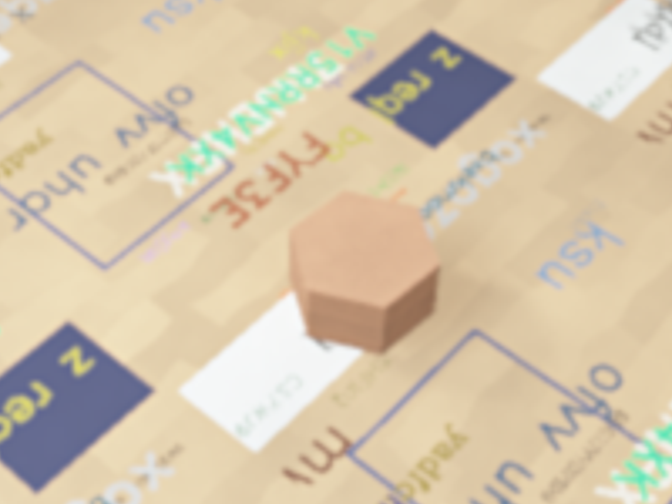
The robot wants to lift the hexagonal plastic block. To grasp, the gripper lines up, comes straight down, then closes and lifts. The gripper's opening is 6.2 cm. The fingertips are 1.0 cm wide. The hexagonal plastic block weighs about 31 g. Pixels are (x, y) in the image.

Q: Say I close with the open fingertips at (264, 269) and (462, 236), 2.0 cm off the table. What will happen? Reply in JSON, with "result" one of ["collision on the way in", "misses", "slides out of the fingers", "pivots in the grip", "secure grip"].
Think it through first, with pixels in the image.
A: Way in: clear.
The fingers overlap it by 0.4 cm from their tips.
Width at the pads: 4.0 cm
Once gripped, the pads press on it head-on.
Weight: about 31 g
Center of mass: (362, 271), 0.1 cm horizontally from the middle of where it's gripped
The pads can hold that.
Answer: {"result": "secure grip"}
